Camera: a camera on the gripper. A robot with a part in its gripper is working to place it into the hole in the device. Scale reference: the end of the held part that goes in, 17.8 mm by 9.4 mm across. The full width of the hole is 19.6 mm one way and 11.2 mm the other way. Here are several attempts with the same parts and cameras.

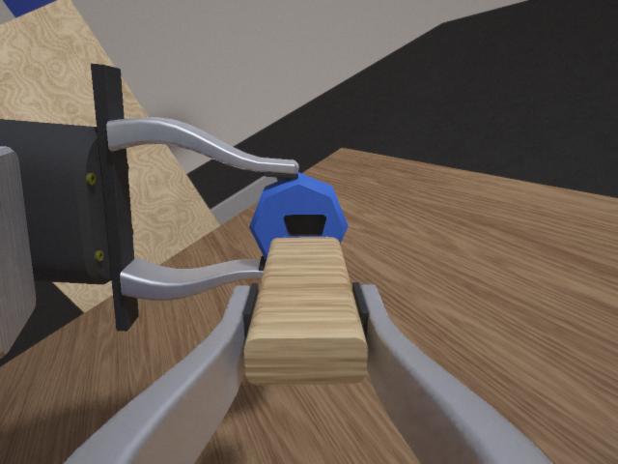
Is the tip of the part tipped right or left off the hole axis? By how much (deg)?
0°
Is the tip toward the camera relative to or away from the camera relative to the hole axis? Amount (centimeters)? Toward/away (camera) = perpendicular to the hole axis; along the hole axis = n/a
0.00 cm
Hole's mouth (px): [305, 226]

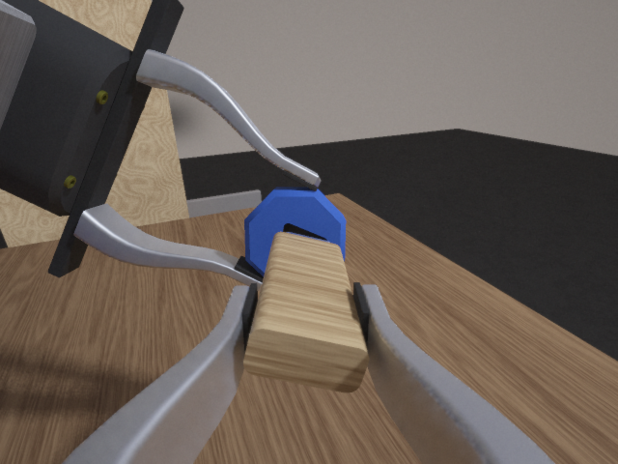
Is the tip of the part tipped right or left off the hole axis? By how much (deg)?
Left, 1°
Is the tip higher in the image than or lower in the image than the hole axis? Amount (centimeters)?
Higher, 0.10 cm
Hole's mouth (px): [302, 242]

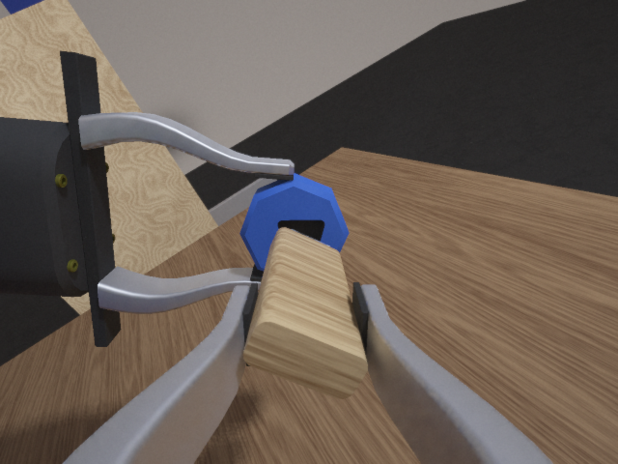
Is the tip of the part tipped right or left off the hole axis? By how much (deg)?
0°
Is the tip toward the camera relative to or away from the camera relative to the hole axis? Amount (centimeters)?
Away, 0.22 cm
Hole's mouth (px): [301, 232]

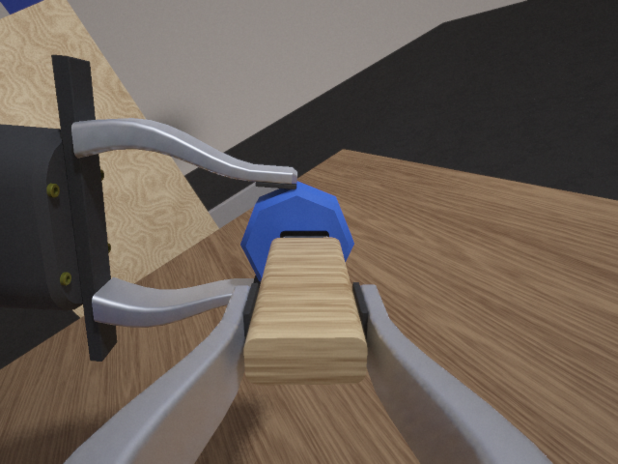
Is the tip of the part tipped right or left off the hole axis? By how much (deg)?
0°
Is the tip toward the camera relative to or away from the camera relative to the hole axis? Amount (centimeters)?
Away, 0.02 cm
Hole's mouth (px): [304, 243]
